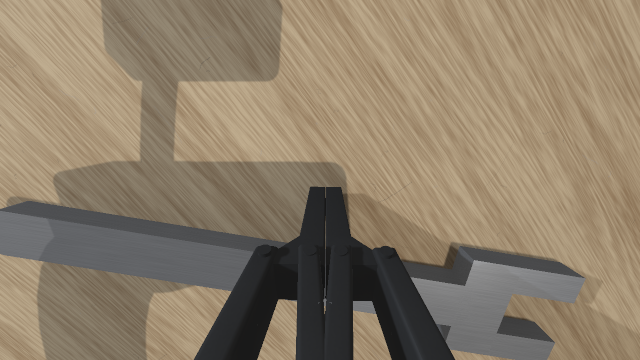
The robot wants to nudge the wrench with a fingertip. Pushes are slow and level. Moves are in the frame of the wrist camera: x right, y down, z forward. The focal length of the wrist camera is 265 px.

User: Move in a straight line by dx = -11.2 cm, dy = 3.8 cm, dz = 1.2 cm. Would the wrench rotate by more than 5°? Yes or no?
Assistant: Yes
